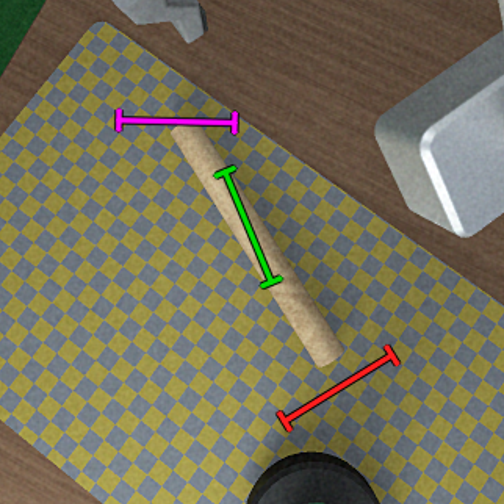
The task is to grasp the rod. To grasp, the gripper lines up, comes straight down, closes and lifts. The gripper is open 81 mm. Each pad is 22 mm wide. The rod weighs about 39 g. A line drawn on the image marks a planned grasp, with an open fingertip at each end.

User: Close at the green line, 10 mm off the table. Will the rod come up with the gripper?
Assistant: No.
